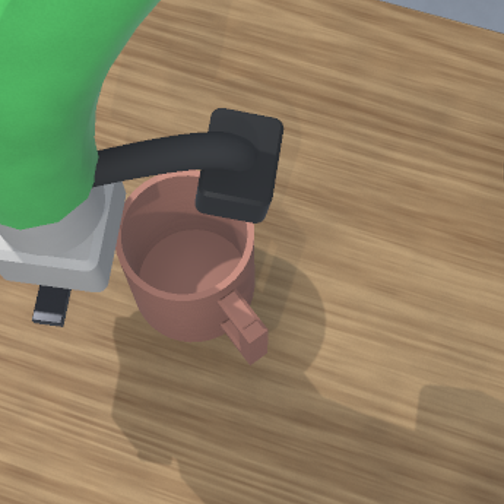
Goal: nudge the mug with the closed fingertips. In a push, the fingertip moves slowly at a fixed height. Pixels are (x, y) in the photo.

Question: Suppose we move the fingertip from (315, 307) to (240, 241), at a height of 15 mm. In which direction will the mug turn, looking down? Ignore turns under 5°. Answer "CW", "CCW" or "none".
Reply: CCW
